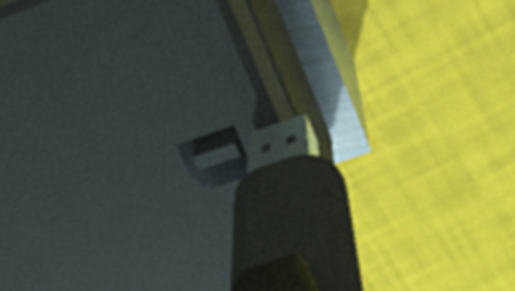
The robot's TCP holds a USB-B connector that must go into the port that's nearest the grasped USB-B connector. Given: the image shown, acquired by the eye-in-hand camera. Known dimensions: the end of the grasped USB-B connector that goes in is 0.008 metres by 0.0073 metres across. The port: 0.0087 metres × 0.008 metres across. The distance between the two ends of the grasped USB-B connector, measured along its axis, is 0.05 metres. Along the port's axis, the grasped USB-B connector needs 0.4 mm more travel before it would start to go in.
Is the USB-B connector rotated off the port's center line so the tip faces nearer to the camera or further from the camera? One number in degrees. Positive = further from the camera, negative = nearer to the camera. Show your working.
If it were straight, the USB-B connector would be seen about 27° from end-on
It's seen about 31° from end-on
Its back end leans 31 - 27 = 4° further from the camera, so its tip points nearer to the camera
=> -4

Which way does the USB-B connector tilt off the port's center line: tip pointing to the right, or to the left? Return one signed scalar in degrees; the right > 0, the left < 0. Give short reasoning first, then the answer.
Tip at (287, 144)
20 mm back along its center line: (292, 232)
If it were straight, that would be at (288, 222)
The difference has a component of 5.6 px to the right
At about 8.55 px/mm, that's 5.6 / 8.55 = 0.7 mm
Its back end leans asin(0.7 / 20) = 2° that way, so its tip points to the left
=> -2

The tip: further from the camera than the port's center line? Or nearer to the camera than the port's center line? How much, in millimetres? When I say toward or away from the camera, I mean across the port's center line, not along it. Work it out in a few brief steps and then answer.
Tip at (287, 144), port at (215, 159)
Gap along the axis ≈ 0.4 mm
Pushed straight in, it lands at (287, 142)
Its miss has a component of 22.8 px nearer to the camera
Scale that way ≈ 6.54 px/mm
Offset = 22.8 / 6.54 = 3.5 mm
=> 3.5 mm nearer
